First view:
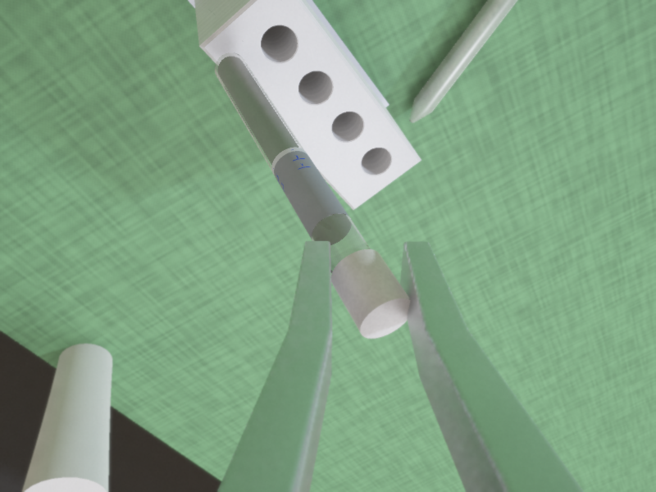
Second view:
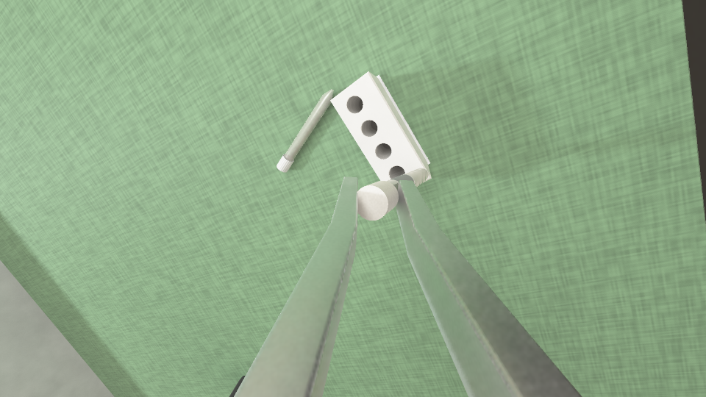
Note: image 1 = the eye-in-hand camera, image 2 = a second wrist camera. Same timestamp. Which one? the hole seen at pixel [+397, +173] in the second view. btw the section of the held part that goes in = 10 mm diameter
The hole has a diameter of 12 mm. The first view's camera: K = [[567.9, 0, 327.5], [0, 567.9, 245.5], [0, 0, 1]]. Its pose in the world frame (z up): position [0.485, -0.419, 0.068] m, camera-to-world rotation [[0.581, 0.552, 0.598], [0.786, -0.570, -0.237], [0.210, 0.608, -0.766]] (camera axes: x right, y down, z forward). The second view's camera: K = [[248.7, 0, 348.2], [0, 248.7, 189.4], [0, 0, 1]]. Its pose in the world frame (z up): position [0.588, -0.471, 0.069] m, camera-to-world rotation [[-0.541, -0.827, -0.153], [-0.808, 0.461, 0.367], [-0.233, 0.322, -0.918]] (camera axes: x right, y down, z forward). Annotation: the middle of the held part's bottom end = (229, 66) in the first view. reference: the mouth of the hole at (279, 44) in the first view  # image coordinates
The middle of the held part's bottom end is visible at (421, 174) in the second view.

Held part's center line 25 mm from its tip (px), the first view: (256, 109)
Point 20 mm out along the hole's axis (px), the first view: (289, 67)
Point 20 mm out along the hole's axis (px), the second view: (395, 181)
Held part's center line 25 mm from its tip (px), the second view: (414, 178)
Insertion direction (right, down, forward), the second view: [0.23, -0.32, 0.92]
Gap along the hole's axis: 7.5 mm
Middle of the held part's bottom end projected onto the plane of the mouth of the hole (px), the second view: (420, 172)
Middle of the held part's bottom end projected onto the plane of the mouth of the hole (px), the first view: (227, 57)

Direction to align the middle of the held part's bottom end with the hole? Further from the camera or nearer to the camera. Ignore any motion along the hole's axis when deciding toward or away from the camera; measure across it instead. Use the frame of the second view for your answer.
Further

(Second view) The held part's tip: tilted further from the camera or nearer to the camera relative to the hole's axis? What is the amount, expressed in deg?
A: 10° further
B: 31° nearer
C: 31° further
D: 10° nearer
A

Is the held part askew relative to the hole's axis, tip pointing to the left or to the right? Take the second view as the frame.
Right

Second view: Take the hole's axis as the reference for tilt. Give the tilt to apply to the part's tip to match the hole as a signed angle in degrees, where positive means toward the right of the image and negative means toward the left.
-11°

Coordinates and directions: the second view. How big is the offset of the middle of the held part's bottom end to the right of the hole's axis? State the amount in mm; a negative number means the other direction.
17.1

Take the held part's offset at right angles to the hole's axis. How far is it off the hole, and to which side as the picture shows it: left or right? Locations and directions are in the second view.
17.1 mm to the right
